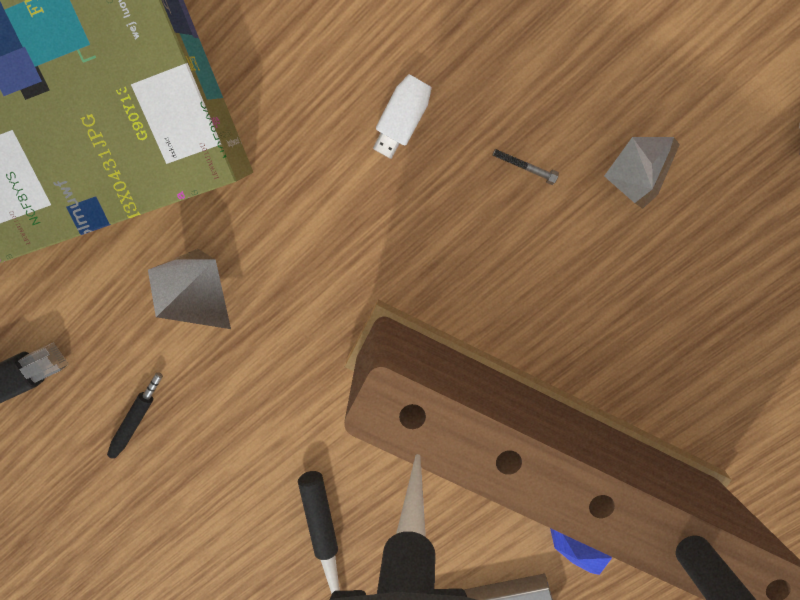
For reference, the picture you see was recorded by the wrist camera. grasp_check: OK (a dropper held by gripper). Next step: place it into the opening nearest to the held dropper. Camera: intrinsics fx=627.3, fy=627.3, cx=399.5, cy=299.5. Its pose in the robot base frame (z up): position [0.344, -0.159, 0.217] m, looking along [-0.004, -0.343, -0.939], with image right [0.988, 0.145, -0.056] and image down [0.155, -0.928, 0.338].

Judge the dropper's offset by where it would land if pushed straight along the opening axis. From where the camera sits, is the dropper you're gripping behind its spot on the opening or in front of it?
Behind
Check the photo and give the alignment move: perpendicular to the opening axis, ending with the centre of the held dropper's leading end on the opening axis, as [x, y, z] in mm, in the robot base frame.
[-1.7, 4.4, -0.5]
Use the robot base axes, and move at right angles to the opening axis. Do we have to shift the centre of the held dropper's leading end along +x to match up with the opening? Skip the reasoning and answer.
No
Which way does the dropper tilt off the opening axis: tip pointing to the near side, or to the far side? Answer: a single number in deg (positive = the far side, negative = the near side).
-2.1
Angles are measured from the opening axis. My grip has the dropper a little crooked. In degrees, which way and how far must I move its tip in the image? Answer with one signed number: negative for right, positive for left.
4.9°
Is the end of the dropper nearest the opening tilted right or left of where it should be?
right
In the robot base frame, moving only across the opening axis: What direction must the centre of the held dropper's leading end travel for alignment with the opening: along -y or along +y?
+y
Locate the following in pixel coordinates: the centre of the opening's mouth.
(412, 416)
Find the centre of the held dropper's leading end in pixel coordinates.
(417, 456)
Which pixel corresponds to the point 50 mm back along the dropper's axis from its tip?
(407, 575)
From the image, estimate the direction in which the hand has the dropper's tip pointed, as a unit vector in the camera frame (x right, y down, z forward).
[0.07, -0.25, 0.96]
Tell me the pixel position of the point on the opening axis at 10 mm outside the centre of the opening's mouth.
(413, 430)
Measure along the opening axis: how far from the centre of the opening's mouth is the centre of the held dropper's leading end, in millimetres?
17.8 mm
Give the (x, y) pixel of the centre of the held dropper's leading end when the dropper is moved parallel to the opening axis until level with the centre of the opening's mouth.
(415, 430)
